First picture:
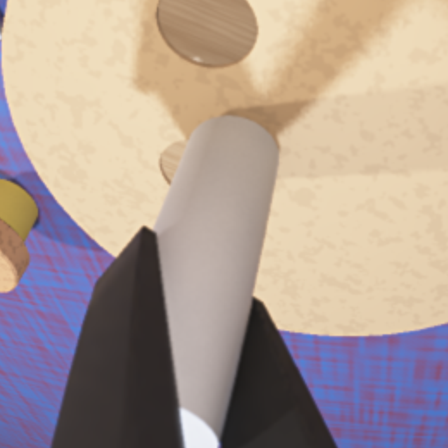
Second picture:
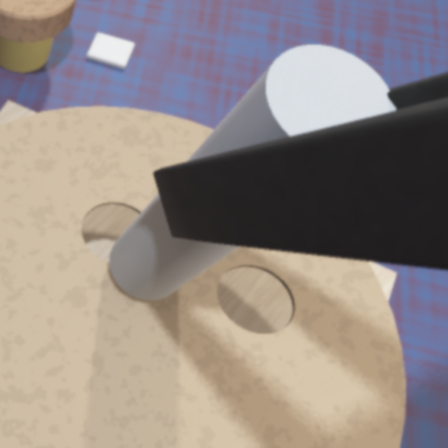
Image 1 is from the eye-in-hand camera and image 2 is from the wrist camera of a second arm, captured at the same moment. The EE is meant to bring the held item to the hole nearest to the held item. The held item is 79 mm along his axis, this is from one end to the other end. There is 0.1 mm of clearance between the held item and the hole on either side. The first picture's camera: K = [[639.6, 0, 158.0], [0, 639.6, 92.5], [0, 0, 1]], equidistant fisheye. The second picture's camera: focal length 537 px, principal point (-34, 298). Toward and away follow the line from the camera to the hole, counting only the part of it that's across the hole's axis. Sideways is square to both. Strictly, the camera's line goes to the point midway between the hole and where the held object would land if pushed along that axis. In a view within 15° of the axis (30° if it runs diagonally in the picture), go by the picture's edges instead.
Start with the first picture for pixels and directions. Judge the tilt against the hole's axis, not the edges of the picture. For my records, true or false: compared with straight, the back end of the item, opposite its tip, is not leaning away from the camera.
True
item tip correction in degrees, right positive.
2
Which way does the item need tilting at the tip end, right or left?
Right
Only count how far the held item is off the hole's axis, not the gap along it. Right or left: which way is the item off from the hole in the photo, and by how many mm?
Right, 6.2 mm
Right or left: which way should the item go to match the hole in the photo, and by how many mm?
Left, 6.2 mm
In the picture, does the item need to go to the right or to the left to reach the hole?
It needs to go to the left.
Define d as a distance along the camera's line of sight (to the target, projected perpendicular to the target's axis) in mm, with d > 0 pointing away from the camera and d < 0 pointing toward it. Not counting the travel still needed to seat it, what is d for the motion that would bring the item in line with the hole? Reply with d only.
14.2
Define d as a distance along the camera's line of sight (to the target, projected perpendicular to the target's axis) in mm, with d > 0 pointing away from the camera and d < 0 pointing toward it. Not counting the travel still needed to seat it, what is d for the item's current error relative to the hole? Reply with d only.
-14.2
